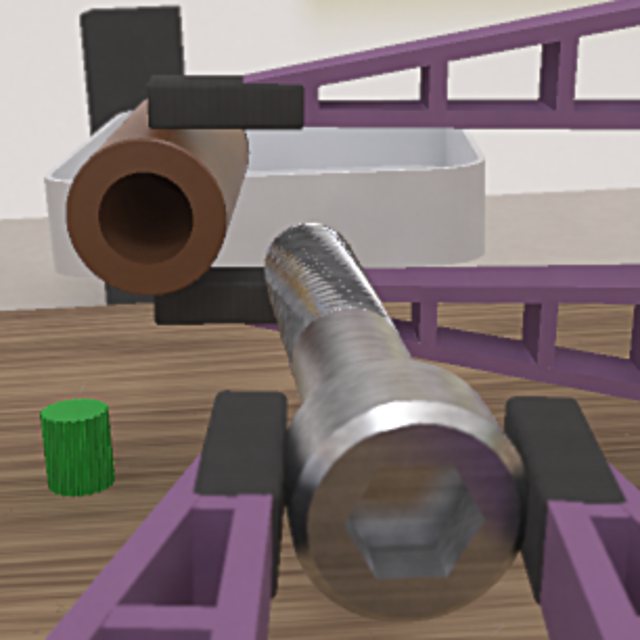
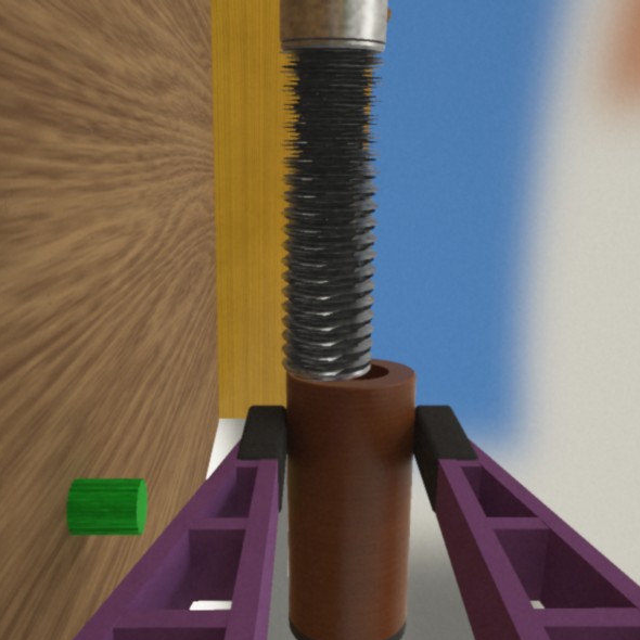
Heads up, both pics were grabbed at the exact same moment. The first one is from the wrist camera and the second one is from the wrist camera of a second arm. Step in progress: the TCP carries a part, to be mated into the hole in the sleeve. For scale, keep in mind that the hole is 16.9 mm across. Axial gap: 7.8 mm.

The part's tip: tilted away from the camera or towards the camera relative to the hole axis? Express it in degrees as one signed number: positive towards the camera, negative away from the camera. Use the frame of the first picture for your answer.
-3
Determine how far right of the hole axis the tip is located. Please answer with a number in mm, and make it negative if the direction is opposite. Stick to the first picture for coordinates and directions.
+29.4
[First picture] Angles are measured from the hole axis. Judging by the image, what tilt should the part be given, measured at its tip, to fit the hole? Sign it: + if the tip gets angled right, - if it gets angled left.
7°
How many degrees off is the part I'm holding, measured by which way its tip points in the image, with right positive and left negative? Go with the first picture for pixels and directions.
-7°
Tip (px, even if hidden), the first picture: x=308, y=265
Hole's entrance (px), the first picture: x=145, y=218
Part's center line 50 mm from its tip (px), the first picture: x=348, y=361
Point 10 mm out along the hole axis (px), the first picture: x=137, y=232
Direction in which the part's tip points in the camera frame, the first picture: [-0.11, -0.32, 0.94]
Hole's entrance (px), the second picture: x=350, y=370
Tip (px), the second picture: x=326, y=366
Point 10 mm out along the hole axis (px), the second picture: x=351, y=325
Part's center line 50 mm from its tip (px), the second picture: x=332, y=46
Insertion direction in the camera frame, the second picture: [0.00, 0.96, 0.27]
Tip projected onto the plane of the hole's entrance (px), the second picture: x=326, y=409
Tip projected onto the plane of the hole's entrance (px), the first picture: x=309, y=253
